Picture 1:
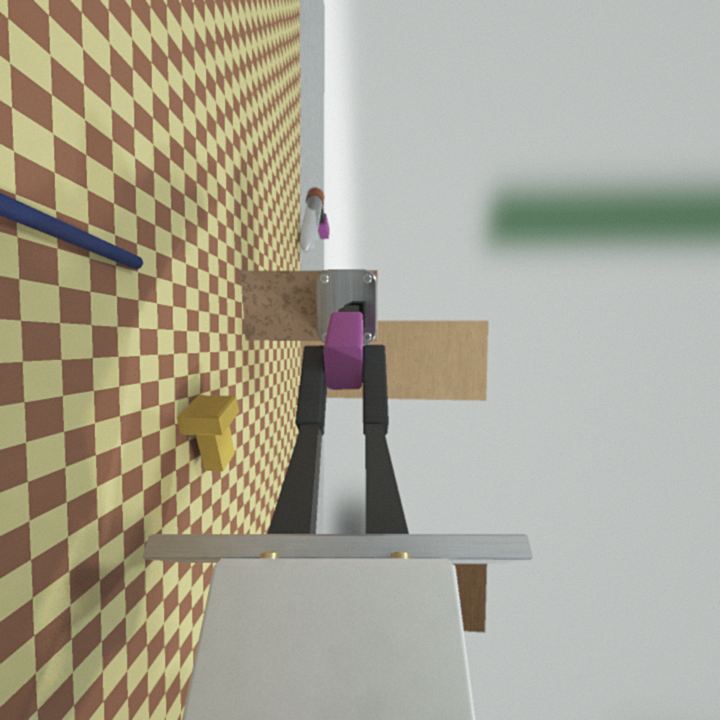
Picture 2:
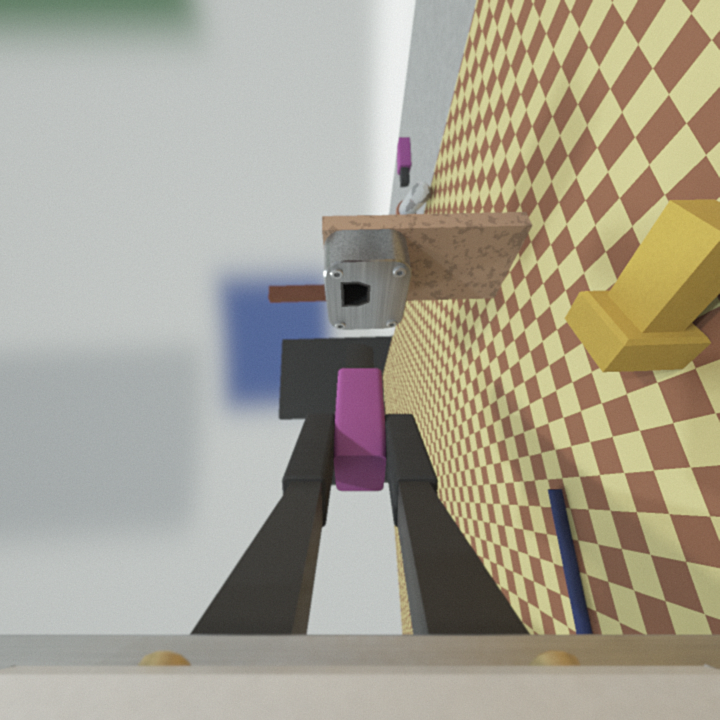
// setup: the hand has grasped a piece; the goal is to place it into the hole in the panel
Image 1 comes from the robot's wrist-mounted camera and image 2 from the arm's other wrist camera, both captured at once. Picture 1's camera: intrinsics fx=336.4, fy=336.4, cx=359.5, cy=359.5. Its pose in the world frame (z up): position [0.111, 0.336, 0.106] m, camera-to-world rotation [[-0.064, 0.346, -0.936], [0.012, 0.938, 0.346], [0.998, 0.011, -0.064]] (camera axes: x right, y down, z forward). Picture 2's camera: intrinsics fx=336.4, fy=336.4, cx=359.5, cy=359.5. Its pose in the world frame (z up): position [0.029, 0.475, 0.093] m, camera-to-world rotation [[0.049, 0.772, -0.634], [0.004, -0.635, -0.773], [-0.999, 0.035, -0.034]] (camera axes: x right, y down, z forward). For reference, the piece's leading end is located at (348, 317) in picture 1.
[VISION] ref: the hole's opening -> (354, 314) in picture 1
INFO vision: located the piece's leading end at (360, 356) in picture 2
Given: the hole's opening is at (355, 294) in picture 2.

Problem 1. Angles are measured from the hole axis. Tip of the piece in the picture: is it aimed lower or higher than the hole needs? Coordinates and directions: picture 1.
higher

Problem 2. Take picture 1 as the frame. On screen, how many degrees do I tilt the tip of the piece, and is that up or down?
17.5°, down

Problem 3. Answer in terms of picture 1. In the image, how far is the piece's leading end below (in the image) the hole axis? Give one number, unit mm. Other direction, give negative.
-1

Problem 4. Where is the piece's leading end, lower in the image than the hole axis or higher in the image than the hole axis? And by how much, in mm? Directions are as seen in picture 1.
1 mm higher

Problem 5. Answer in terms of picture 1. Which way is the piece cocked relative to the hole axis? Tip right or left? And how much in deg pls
2.9° left

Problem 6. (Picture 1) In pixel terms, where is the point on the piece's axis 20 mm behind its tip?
(346, 334)

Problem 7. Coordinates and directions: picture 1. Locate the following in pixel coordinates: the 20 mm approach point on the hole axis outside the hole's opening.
(351, 317)

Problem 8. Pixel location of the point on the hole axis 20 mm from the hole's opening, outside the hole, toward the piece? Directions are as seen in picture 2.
(357, 332)

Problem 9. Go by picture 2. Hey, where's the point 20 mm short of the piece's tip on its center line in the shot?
(360, 394)

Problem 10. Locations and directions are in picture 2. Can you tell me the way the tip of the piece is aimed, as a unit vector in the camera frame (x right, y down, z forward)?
[0.00, -0.66, 0.75]

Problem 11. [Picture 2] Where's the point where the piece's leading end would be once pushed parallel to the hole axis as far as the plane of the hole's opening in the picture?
(356, 295)

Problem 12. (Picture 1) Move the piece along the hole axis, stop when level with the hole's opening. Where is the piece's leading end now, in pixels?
(353, 313)

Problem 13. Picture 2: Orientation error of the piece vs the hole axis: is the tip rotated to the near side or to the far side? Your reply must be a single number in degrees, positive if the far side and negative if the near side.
17.7

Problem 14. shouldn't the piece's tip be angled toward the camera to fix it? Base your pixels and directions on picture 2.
yes
